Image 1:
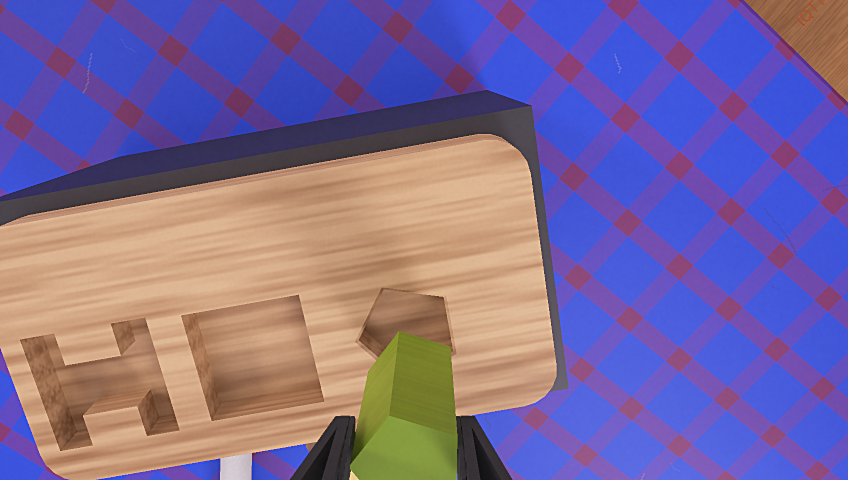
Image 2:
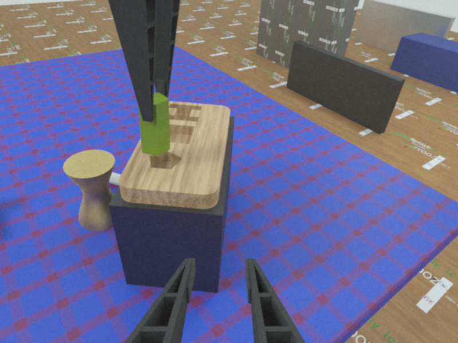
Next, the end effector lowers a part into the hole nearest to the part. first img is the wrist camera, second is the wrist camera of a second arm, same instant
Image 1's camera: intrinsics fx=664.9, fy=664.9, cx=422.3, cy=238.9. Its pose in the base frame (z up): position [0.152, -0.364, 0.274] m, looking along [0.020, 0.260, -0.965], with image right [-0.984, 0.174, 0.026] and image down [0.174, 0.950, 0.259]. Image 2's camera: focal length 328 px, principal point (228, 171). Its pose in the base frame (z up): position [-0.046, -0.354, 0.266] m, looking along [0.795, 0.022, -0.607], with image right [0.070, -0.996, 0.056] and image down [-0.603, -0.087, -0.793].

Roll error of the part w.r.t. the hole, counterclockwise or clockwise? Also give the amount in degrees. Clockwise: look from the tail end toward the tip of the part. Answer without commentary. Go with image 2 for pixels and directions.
10.0 degrees clockwise
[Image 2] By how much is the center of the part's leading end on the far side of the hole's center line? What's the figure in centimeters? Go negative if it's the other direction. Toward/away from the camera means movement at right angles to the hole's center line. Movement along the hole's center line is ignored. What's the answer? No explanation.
0.2
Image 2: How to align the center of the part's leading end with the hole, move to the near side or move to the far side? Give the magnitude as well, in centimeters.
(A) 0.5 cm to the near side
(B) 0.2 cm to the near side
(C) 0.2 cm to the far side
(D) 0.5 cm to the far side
B
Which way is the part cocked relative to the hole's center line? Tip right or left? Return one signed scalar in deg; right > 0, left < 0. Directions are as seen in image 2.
-1.8
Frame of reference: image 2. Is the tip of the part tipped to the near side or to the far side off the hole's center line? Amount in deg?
1.4 degrees to the near side
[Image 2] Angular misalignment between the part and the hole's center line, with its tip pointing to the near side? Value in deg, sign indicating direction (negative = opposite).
1.4
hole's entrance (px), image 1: (408, 332)
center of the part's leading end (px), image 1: (413, 371)
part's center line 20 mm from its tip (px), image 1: (411, 410)
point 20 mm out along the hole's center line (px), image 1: (408, 366)
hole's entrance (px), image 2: (164, 159)
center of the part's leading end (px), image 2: (155, 148)
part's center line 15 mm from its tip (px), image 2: (154, 131)
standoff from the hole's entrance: 1.0 cm
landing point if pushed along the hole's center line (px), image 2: (156, 159)
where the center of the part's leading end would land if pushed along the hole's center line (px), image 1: (413, 354)
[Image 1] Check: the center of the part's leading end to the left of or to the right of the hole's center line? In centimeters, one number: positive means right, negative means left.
0.1
